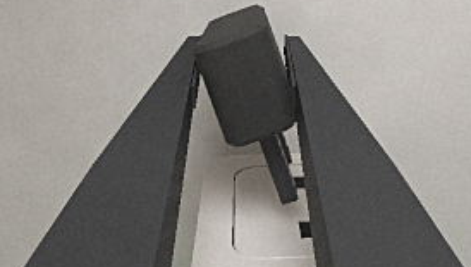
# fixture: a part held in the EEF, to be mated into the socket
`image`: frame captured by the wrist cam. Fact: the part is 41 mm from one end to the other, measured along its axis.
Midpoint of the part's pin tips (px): [287, 178]
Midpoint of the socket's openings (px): [304, 204]
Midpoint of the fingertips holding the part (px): [243, 44]
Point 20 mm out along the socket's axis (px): [302, 123]
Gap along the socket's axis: 0.004 m
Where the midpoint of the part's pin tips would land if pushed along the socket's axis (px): [287, 194]
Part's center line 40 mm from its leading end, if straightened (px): [282, 19]
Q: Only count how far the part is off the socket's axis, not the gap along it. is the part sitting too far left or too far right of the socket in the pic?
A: too far left
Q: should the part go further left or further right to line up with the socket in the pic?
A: further right
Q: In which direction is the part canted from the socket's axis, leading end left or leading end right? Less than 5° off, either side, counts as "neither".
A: Right
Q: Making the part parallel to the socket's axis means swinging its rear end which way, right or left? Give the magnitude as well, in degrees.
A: Right, 18°
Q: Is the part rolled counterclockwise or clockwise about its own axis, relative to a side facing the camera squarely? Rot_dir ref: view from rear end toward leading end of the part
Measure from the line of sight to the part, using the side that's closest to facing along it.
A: Clockwise
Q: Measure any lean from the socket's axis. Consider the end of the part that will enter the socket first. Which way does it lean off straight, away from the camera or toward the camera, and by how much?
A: Toward the camera, 3°
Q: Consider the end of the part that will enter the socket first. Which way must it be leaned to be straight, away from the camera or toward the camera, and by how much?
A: Away from the camera, 3°
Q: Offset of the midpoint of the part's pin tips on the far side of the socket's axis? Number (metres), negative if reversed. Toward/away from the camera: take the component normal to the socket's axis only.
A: 0.005
